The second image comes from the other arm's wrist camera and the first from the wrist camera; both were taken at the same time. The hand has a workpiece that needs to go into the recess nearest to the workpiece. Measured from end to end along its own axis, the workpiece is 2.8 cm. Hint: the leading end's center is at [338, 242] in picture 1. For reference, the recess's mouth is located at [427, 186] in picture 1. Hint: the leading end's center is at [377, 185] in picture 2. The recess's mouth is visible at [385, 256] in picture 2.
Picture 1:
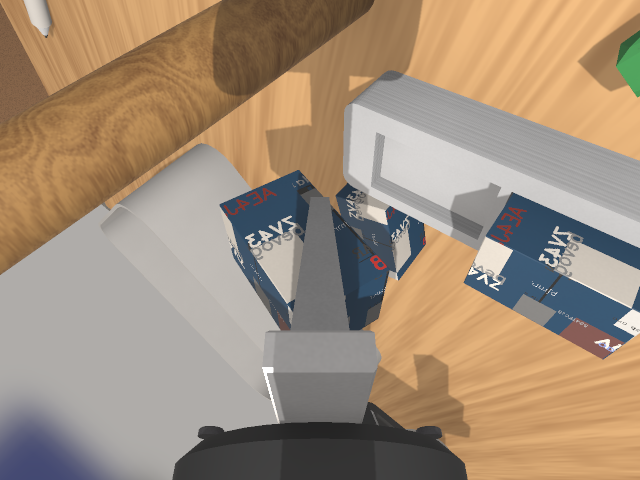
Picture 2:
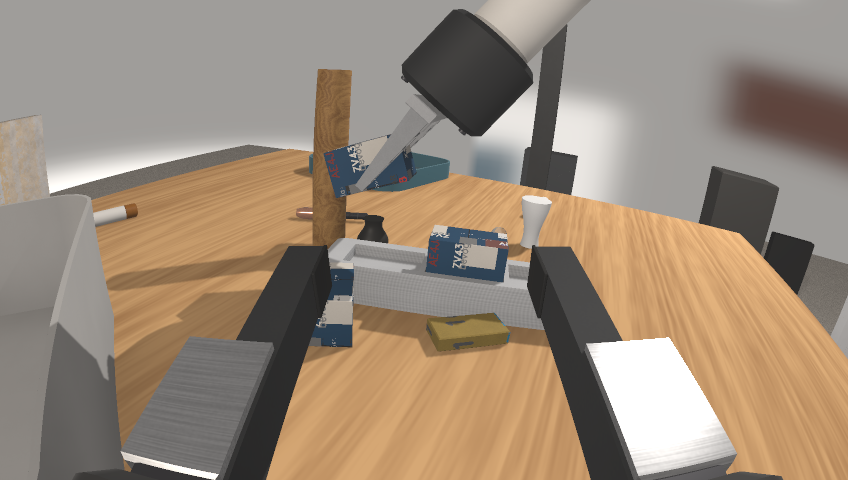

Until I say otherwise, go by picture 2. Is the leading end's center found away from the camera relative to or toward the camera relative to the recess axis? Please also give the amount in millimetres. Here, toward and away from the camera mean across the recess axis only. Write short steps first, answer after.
Picture 2: leading end at [377, 185], recess at [385, 256]
Picture 1: leading end at [338, 242], recess at [427, 186]
Let g be the gap along the axis, d the offset away from picture 2's camera, and s the offset to the right in picture 2
s ≈ -7.4 mm
In picture 2 it looks 43.0 mm out along the axis: 0.92 g + 0.4 d + 0.01 s = 43.0
In picture 1 it looks 30.2 mm out along the axis: 0.74 g - 0.58 d - 0.34 s = 30.2
Solving: g = 43.5 mm, d = 7.7 mm
Answer: 7.7 mm away
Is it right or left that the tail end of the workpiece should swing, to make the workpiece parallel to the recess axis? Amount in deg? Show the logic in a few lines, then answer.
Leading end at [377, 185]
20 mm back along its center line: [368, 153]
If it were straight, that would be at [379, 153]
The difference has a component of 10.6 px left
At about 1.66 px/mm, that's 10.6 / 1.66 = 6.4 mm
Its tail end leans asin(6.4 / 20) = 19° that way, so its leading end points right
Answer: 19° right
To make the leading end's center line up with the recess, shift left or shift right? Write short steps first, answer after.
Leading end at [377, 185], recess at [385, 256]
Gap along the axis ≈ 43.5 mm
Pushed straight in, it lands at [373, 251]
Its miss has a component of 11.7 px left
Scale that way ≈ 1.57 px/mm
Offset = 11.7 / 1.57 = 7.5 mm
Answer: Right
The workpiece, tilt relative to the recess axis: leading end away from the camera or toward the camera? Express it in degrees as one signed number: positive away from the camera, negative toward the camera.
-7
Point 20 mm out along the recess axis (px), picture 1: [399, 221]
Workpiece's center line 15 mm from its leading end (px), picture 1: [298, 264]
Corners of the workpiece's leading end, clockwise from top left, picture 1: [299, 169], [390, 269], [379, 318], [301, 224]
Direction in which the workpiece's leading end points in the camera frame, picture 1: [0.84, -0.43, 0.34]
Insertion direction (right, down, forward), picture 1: [0.60, -0.65, 0.46]
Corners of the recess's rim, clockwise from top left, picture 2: [355, 243], [425, 253], [419, 271], [342, 260]
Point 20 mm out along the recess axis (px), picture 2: [387, 226]
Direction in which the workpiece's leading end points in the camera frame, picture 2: [0.24, 0.93, 0.26]
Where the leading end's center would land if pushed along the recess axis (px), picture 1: [408, 164]
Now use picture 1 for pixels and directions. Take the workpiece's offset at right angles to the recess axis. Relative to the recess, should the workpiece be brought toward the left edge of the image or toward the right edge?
It should be brought toward the right edge.
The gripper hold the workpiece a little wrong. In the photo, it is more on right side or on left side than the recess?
Left side
